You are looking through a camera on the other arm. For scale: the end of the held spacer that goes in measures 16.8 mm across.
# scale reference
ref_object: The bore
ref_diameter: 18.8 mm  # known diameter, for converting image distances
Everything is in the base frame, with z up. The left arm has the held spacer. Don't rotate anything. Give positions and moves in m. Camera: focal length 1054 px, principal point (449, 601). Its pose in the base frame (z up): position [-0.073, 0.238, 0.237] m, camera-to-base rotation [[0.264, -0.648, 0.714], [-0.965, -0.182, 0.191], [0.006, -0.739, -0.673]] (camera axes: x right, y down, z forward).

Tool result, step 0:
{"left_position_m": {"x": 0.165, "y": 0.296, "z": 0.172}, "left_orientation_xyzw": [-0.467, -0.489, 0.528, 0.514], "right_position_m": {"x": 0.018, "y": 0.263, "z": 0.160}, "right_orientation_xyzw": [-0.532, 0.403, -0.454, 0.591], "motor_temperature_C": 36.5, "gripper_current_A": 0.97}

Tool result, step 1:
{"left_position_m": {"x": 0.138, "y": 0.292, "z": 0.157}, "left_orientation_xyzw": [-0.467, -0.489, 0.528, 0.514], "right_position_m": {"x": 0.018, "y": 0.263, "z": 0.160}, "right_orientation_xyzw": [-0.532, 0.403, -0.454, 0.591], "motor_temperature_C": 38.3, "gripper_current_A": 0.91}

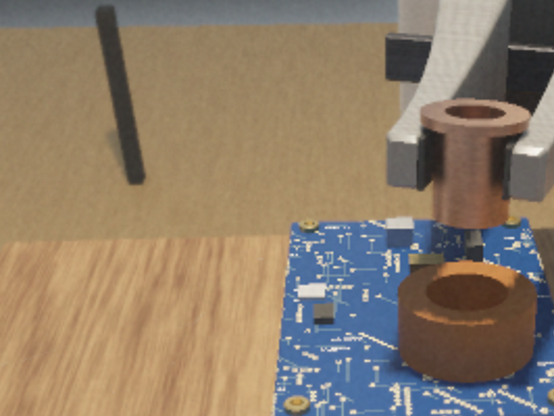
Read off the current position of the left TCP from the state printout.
{"x": 0.138, "y": 0.292, "z": 0.157}

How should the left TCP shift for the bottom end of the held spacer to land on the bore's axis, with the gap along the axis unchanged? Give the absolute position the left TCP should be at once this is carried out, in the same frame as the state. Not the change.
{"x": 0.137, "y": 0.292, "z": 0.157}

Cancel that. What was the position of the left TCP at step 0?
{"x": 0.165, "y": 0.296, "z": 0.172}
